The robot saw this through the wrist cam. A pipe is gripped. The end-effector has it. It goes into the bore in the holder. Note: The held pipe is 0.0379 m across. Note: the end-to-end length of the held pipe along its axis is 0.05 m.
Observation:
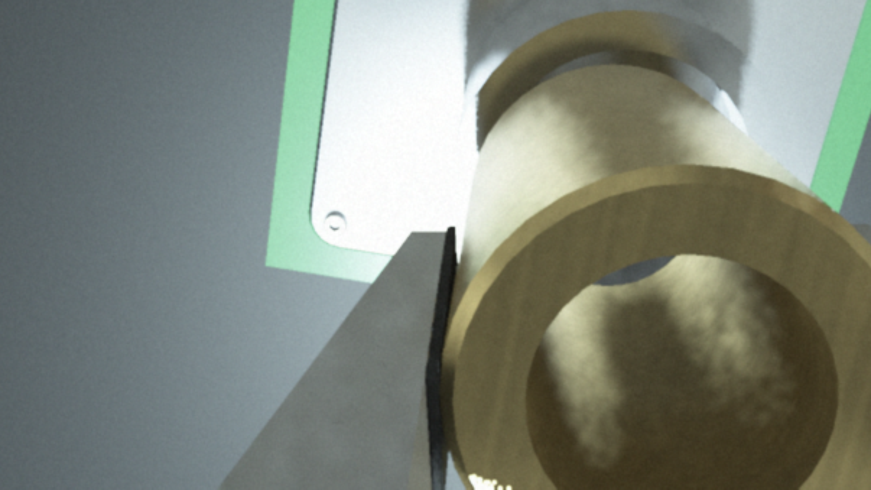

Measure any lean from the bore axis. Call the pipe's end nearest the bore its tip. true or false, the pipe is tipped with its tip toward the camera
false
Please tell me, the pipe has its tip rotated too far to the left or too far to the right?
Too far to the left.
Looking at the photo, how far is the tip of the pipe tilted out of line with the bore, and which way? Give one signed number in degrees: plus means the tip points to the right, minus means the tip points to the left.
-1.5°
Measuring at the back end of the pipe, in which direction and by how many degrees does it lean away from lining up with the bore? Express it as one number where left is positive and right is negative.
-1.5°
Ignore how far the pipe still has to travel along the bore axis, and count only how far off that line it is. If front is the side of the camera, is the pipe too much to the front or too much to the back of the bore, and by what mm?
Too much to the front, 1.2 mm.
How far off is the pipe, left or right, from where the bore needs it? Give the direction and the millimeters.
2.7 mm left
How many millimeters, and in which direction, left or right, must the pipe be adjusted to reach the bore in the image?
2.7 mm, right
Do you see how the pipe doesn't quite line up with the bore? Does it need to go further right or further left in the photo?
It needs to go further right.
